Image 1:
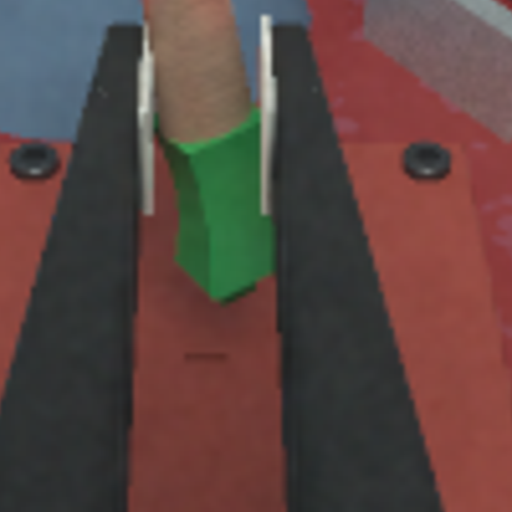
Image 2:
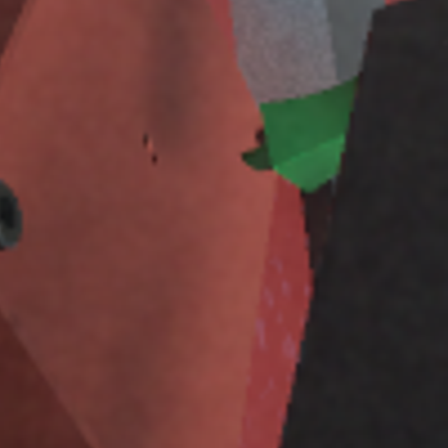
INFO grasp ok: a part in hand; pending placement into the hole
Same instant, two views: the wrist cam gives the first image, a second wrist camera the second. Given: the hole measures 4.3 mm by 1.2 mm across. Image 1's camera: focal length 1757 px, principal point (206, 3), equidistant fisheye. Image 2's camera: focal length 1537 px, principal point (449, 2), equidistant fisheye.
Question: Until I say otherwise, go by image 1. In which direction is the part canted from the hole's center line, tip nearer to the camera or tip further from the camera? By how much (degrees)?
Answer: Nearer, 1°

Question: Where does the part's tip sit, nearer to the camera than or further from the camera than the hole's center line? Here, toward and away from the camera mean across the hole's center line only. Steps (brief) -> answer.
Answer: Image 1: tip at (238, 296), hole at (206, 356)
Image 2: tip at (249, 163), hole at (149, 148)
Let g be the gap along the axis, d the offset away from image 1's camera, and s the offset to the right in image 1
s ≈ 3.3 mm
In image 1 it looks 6.2 mm out along the axis: 0.73 g + 0.69 d - 0.01 s = 6.2
In image 2 it looks 10.4 mm out along the axis: 0.93 g + 0.31 d + 0.19 s = 10.4
Solving: g = 11.6 mm, d = -3.2 mm
Final answer: Nearer

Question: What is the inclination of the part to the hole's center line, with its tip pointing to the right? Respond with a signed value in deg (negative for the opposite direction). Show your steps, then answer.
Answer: Tip at (238, 296)
30 mm back along its center line: (194, 50)
If it were straight, that would be at (241, 50)
The difference has a component of 46.9 px to the left
At about 10.84 px/mm, that's 46.9 / 10.84 = 4.3 mm
Its rear end leans asin(4.3 / 30) = 8° that way, so its tip points to the right
Final answer: 8

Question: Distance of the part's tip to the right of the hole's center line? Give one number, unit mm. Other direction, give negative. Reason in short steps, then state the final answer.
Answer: Tip at (238, 296), hole at (206, 356)
Gap along the axis ≈ 11.5 mm
Pushed straight in, it lands at (237, 376)
Its miss has a component of 30.6 px to the right
Scale that way ≈ 9.36 px/mm
Offset = 30.6 / 9.36 = 3.3 mm
Final answer: 3.3

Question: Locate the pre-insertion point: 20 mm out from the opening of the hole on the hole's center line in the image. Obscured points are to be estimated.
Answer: (206, 212)

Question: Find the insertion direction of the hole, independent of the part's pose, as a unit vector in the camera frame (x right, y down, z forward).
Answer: [0.00, 0.85, 0.53]

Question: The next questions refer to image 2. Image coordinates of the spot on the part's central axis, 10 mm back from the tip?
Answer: (327, 131)

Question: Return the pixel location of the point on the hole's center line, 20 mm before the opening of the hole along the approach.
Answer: (312, 106)

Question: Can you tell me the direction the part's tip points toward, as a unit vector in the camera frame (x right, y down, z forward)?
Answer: [-0.90, 0.38, 0.21]

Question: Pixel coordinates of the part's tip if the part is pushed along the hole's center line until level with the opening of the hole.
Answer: (156, 186)
